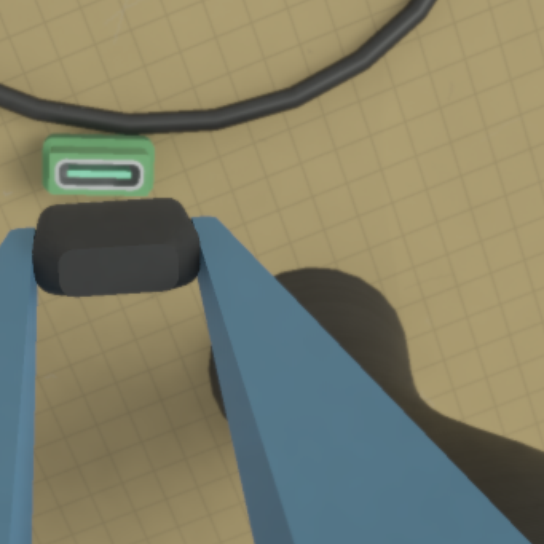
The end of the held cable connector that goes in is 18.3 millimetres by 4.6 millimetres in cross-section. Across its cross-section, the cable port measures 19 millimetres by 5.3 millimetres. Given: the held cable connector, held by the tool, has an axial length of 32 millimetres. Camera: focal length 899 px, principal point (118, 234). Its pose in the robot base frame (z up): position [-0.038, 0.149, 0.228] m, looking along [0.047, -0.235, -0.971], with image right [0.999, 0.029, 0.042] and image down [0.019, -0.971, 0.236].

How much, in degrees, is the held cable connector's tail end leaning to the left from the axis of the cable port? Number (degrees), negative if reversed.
0
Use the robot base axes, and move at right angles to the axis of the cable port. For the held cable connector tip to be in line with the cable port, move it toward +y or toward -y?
-y
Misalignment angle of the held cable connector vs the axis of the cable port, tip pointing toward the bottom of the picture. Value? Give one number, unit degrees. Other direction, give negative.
0
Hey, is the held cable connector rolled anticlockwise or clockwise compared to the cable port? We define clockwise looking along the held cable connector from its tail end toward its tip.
Anticlockwise
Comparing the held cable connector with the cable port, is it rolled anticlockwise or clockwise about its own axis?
Anticlockwise
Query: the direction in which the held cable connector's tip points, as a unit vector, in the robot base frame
[0.00, 0.00, -1.00]
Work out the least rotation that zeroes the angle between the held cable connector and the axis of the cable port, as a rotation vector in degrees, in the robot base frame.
[0, 0, 0]
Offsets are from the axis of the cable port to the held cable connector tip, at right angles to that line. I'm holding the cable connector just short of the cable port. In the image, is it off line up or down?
up
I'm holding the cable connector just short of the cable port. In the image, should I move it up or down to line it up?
down
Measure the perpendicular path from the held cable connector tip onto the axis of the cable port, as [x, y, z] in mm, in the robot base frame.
[-0.1, -5.6, 0.0]
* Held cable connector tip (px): (110, 214)
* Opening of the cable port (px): (99, 174)
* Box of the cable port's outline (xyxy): [58, 162, 140, 186]
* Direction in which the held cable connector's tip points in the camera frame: [-0.04, -0.24, 0.97]
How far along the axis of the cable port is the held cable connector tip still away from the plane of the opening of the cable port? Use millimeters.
Can't tell exactly from nearly end-on: about 66 to 88 mm. A look from the side would settle it.
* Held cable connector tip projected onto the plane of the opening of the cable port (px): (100, 150)
